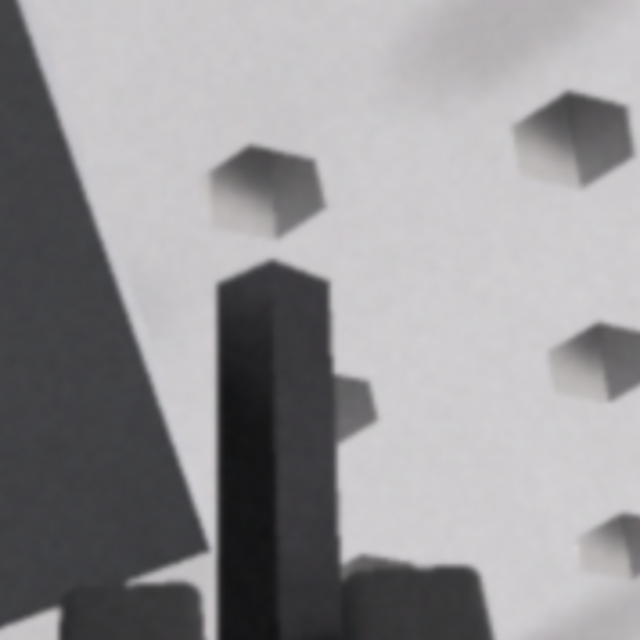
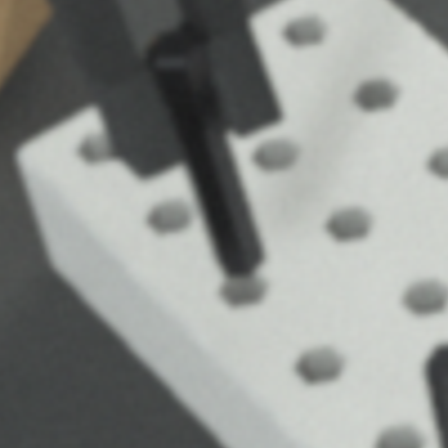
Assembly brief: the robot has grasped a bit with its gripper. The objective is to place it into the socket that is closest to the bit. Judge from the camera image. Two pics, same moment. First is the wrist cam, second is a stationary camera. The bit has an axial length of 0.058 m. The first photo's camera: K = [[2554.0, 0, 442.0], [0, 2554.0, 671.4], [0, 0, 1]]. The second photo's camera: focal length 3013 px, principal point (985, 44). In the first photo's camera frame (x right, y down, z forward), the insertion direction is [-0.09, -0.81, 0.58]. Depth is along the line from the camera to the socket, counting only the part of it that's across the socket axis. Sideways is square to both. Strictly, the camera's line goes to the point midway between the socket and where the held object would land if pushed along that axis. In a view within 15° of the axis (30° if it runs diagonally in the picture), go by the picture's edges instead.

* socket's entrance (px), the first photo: (263, 193)
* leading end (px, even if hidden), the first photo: (273, 299)
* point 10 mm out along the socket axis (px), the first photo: (270, 288)
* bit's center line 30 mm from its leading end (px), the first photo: (281, 621)
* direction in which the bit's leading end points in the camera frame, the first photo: [-0.05, -0.81, 0.58]
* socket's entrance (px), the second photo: (244, 288)
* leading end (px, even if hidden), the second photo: (241, 262)
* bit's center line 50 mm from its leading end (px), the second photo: (181, 75)
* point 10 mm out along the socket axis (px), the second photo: (234, 253)
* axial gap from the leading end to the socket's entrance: 9 mm
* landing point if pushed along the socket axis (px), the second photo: (250, 294)
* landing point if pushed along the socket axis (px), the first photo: (267, 213)

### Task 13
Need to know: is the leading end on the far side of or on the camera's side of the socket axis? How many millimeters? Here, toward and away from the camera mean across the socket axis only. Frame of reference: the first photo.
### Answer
far side, 2 mm

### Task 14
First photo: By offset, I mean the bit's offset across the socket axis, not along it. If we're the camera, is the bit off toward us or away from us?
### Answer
away from us

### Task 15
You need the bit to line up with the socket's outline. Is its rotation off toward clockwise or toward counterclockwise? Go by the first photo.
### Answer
It's off toward clockwise.

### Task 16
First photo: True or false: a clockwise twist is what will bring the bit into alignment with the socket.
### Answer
False

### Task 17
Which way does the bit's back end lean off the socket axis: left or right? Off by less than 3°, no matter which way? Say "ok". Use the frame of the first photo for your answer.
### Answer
ok
